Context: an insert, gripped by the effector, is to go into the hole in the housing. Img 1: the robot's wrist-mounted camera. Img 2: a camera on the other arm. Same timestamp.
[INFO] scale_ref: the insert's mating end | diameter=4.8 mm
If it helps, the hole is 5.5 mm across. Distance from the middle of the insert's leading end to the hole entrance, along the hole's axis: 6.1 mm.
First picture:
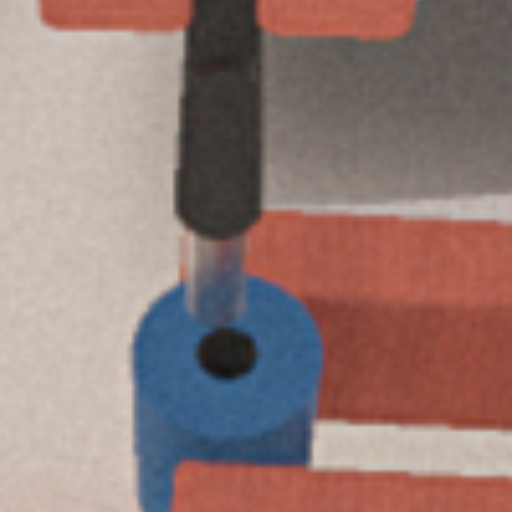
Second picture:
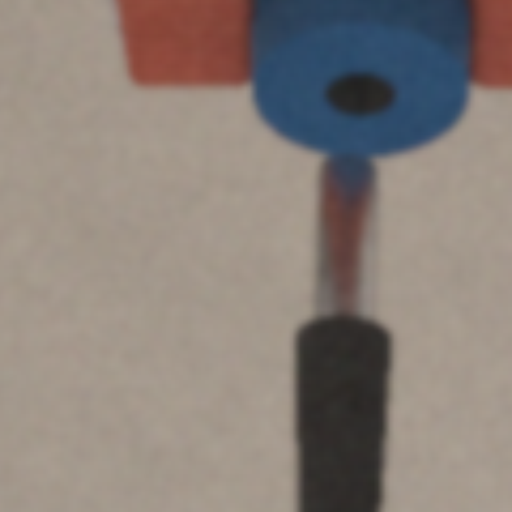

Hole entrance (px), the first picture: (226, 353)
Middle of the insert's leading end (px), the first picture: (215, 305)
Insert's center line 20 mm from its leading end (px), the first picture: (220, 158)
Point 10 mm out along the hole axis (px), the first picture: (229, 290)
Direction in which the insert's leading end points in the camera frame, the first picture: [0.01, 0.40, 0.92]
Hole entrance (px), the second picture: (360, 94)
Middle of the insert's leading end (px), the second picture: (348, 171)
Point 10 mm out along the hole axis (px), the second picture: (360, 207)
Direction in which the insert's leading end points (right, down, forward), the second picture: [0.02, -0.94, 0.35]
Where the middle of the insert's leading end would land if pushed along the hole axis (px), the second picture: (348, 103)
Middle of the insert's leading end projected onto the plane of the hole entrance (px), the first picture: (214, 344)
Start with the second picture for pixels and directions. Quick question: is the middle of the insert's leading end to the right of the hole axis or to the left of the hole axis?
Left
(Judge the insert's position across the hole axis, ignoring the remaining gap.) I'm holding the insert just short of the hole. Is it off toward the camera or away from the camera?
It's off away from the camera.
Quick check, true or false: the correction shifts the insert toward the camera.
True
